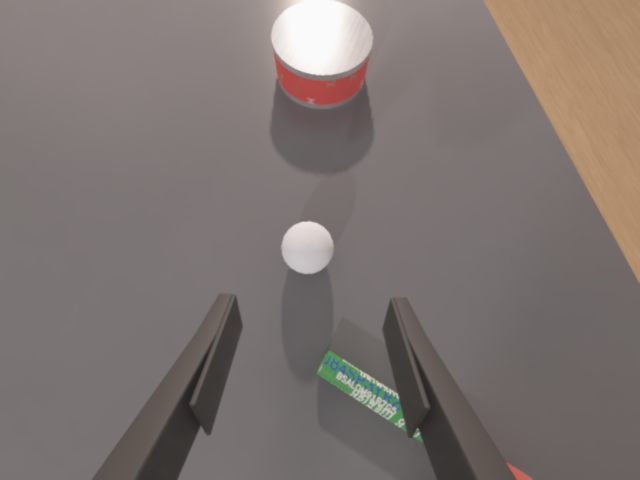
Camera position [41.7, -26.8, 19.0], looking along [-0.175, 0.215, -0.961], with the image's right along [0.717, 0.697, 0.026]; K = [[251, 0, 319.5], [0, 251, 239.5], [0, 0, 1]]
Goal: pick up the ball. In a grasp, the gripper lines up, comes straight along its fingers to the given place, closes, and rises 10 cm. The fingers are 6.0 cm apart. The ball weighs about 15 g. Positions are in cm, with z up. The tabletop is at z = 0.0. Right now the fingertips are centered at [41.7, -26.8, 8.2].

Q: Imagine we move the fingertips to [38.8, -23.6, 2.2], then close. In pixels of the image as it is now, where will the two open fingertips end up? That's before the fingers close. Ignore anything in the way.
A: [272, 245] and [359, 247]

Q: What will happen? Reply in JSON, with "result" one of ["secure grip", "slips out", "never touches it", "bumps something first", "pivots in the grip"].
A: {"result": "secure grip"}

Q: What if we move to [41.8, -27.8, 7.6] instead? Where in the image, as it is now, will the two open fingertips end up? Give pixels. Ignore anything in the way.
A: [228, 331] and [369, 334]

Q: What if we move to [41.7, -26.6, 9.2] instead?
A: [236, 306] and [396, 310]

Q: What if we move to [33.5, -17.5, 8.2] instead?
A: [271, 75] and [381, 80]
